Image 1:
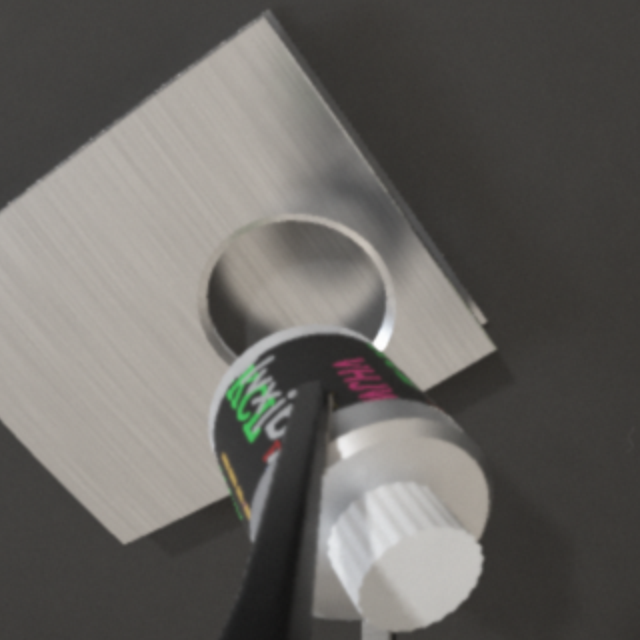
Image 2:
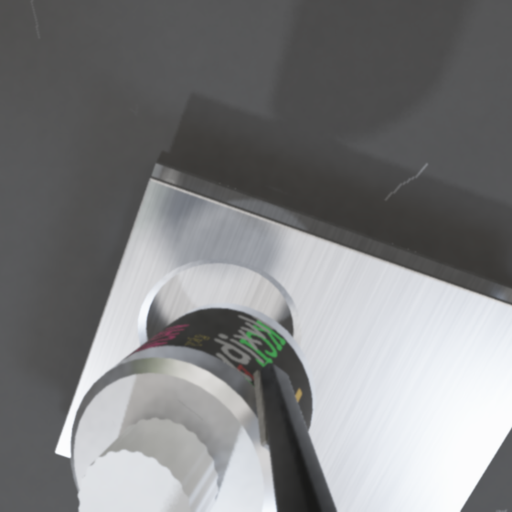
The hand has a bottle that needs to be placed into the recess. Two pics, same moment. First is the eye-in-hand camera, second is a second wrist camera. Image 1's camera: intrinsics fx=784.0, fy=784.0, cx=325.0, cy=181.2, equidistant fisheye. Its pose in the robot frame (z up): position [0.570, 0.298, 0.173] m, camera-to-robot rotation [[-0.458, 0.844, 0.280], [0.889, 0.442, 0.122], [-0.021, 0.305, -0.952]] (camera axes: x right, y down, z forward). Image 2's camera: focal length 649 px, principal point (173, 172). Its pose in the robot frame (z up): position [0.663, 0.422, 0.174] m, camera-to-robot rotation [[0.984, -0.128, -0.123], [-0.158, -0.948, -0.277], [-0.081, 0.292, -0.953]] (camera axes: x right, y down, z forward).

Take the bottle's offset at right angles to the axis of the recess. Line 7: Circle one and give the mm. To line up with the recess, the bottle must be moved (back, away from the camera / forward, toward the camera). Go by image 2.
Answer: Back, away from the camera, 6.3 mm
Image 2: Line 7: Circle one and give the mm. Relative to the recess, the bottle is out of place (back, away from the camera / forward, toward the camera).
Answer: Forward, toward the camera, 6.3 mm
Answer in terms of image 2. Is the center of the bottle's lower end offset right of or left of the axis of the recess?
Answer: right
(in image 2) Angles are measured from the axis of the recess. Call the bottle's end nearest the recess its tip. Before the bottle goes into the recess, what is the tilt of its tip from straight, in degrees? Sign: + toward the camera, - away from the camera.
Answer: -13°
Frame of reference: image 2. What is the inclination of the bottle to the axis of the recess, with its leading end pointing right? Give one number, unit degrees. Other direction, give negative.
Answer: 16
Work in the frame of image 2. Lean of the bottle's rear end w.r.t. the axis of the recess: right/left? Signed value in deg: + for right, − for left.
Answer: -16
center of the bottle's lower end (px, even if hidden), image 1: (303, 411)
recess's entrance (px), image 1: (295, 307)
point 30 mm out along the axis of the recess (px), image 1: (287, 377)
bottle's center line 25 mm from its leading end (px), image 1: (348, 477)
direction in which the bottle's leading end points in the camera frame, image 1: [-0.33, -0.19, 0.93]
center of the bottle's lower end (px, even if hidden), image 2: (232, 383)
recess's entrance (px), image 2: (218, 333)
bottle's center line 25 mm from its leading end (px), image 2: (197, 430)
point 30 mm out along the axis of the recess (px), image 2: (217, 400)
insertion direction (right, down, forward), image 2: [0.08, -0.29, 0.95]
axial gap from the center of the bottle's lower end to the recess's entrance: 32.3 mm
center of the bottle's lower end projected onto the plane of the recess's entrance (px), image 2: (231, 313)
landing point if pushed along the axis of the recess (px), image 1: (309, 332)
